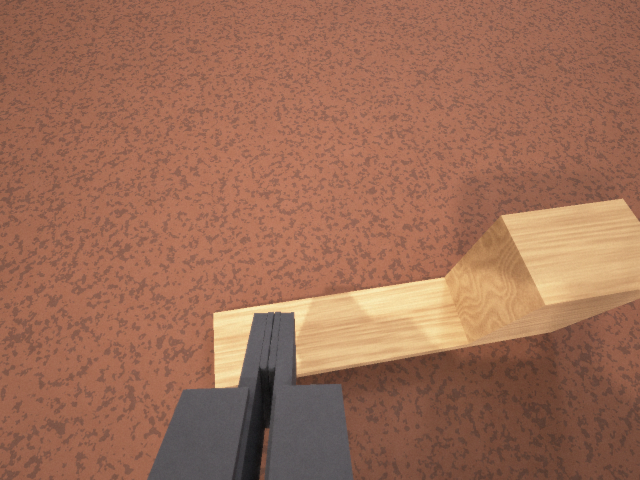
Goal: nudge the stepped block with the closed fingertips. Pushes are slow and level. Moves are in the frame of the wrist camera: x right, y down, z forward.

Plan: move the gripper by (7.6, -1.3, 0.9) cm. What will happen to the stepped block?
It slides along with almost no turn.
